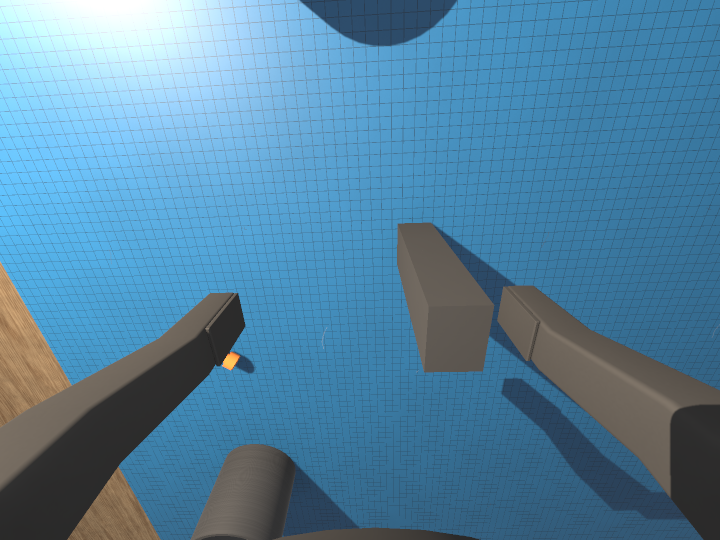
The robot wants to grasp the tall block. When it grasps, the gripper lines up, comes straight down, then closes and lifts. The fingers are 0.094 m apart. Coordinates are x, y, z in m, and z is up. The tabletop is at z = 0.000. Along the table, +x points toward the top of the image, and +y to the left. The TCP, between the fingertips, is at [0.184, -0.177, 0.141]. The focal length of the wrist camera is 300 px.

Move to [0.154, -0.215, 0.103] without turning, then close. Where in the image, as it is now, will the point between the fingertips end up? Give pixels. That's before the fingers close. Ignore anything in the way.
[440, 320]

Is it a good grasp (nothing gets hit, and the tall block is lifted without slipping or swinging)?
Yes

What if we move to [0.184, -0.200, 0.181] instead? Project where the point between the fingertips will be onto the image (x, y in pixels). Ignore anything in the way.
[465, 393]

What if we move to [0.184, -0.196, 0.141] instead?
[422, 307]

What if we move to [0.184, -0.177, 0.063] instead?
[367, 239]

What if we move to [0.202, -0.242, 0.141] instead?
[562, 262]
